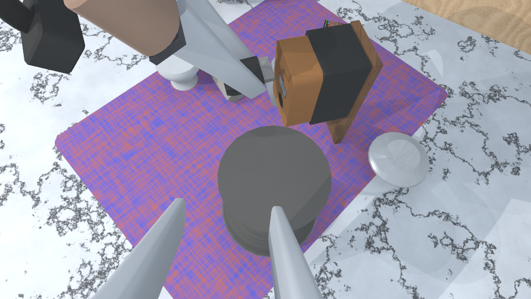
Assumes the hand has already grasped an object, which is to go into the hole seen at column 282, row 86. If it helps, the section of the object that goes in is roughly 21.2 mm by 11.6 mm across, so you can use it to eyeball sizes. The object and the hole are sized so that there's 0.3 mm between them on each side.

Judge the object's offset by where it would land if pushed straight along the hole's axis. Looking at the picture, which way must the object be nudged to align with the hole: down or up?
Down
